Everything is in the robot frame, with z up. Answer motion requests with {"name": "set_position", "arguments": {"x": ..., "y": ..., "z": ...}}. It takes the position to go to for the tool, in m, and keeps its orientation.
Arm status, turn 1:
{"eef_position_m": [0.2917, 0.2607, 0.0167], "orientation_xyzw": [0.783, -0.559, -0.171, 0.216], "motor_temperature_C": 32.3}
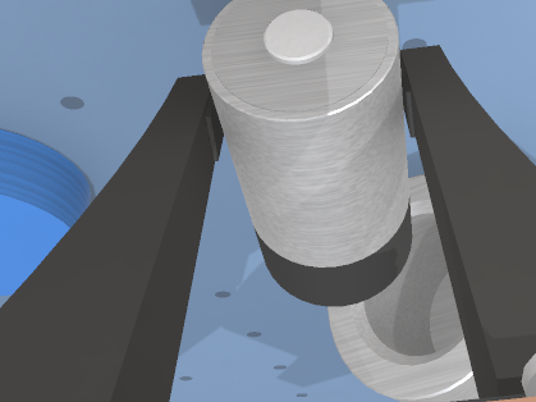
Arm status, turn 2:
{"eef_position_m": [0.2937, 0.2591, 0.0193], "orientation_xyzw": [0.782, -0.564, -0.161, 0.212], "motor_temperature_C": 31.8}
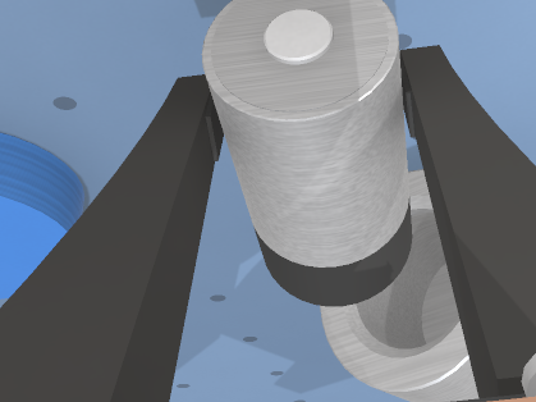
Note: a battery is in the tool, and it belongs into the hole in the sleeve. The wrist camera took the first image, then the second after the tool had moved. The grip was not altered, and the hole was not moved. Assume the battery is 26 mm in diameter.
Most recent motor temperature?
31.8 C
